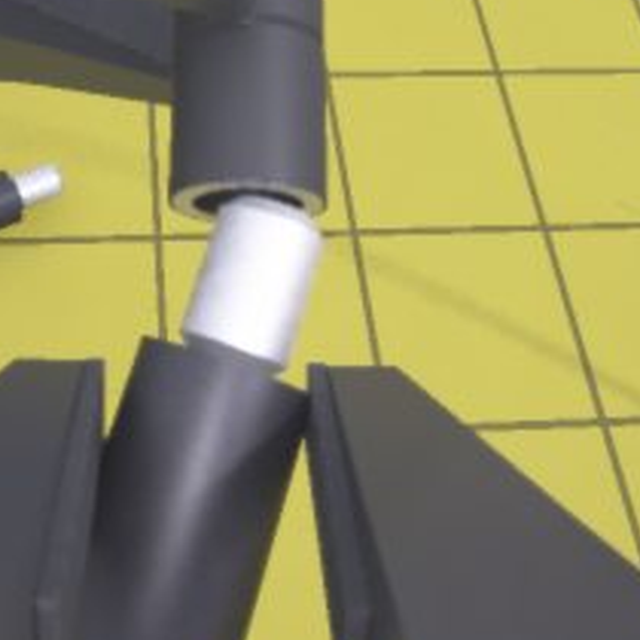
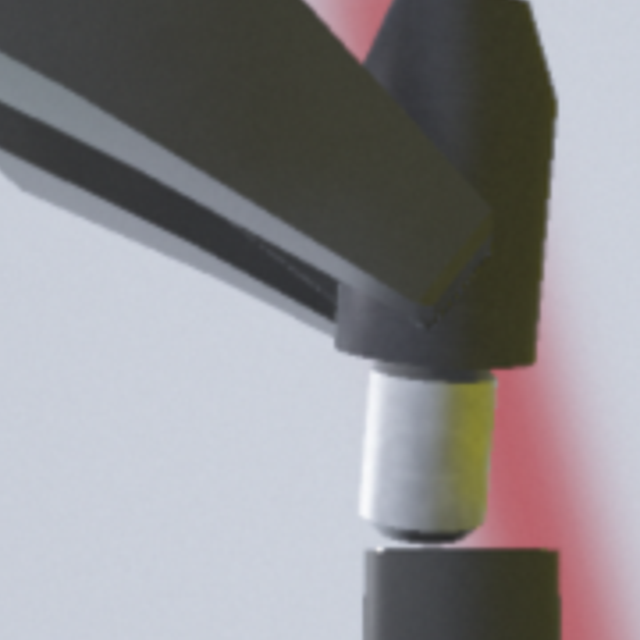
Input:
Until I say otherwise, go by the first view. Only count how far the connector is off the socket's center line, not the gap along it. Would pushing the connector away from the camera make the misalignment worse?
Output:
No
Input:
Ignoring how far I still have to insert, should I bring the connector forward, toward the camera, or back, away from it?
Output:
I should bring it back.
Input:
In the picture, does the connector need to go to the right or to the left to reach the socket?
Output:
It needs to go to the left.
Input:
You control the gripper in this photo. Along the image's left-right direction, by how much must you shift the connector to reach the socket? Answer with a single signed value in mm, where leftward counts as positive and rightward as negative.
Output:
+3 mm
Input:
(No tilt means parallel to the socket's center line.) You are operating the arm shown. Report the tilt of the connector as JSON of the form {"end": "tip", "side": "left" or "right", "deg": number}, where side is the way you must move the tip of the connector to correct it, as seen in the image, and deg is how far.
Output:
{"end": "tip", "side": "left", "deg": 17}
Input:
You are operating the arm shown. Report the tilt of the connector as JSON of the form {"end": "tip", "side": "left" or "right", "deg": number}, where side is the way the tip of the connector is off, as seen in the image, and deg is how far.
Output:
{"end": "tip", "side": "right", "deg": 17}
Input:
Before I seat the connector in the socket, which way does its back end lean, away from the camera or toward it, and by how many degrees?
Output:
Away from the camera, by 4 degrees.
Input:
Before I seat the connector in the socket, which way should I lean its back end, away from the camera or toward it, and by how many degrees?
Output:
Toward the camera, by 4 degrees.
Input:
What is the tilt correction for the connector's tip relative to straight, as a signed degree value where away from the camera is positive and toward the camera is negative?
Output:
+4°
